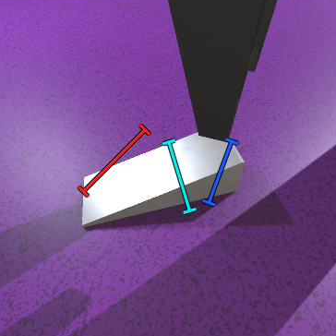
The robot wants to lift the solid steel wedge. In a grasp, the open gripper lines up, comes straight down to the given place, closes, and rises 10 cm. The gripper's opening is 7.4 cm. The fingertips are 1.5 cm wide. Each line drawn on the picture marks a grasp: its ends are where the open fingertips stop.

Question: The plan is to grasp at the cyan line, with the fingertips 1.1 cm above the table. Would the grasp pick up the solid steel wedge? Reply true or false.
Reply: true
